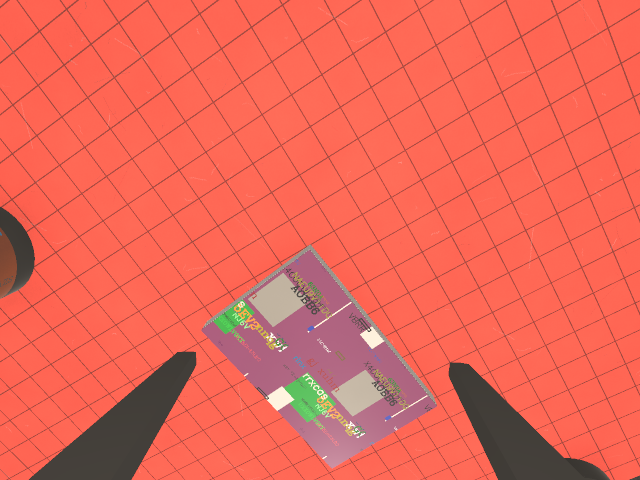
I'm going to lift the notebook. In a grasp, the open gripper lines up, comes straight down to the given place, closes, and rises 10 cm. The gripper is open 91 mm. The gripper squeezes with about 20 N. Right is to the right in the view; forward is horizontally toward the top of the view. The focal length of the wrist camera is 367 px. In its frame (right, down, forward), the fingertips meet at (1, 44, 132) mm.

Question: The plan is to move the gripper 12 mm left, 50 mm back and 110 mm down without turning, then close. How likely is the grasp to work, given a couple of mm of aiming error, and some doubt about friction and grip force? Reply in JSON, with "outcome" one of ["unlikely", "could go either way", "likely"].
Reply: {"outcome": "unlikely"}

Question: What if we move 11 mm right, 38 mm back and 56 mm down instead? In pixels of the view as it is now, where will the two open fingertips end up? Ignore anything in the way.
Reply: (260, 358) and (430, 365)

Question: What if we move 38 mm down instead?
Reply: (225, 309) and (422, 317)

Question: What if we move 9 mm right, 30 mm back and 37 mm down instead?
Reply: (248, 368) and (438, 376)

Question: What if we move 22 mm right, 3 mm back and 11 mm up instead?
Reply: (250, 386) and (526, 398)

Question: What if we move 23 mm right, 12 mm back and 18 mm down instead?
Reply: (268, 358) and (488, 368)

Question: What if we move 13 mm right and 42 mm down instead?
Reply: (254, 306) and (448, 314)

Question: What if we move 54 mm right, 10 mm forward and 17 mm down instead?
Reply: (345, 312) and (577, 321)

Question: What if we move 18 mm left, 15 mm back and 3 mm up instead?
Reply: (149, 397) and (398, 408)
